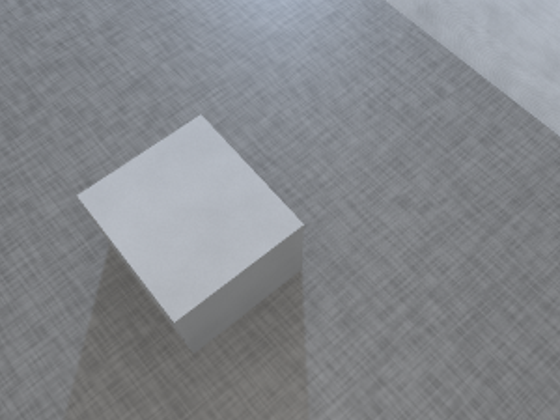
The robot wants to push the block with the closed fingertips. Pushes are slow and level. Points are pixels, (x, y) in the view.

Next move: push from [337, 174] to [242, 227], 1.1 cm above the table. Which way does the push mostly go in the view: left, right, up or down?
left

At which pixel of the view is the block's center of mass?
[197, 235]

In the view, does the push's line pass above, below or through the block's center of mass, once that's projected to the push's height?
Through it

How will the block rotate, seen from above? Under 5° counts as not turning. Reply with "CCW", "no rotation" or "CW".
no rotation
